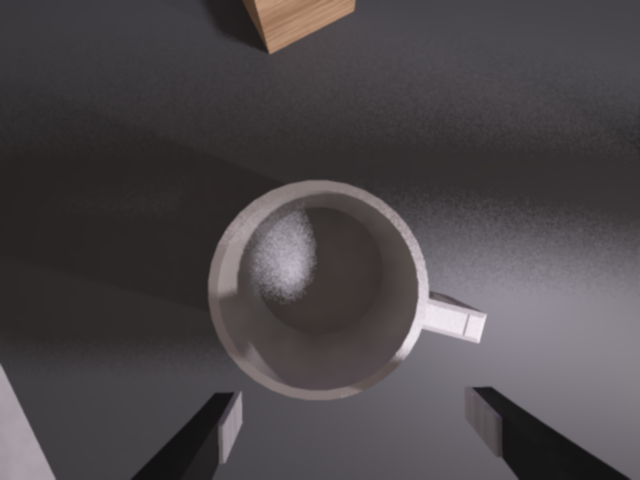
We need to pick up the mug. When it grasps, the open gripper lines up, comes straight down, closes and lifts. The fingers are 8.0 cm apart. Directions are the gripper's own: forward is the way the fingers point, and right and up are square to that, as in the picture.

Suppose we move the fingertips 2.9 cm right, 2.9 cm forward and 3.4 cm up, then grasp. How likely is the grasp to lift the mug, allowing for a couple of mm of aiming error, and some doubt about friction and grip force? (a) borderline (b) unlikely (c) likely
c

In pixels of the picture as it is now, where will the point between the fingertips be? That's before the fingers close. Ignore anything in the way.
(412, 295)

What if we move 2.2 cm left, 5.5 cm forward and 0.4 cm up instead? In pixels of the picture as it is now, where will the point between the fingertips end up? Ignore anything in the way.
(301, 348)

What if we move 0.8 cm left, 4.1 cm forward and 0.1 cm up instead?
(328, 361)
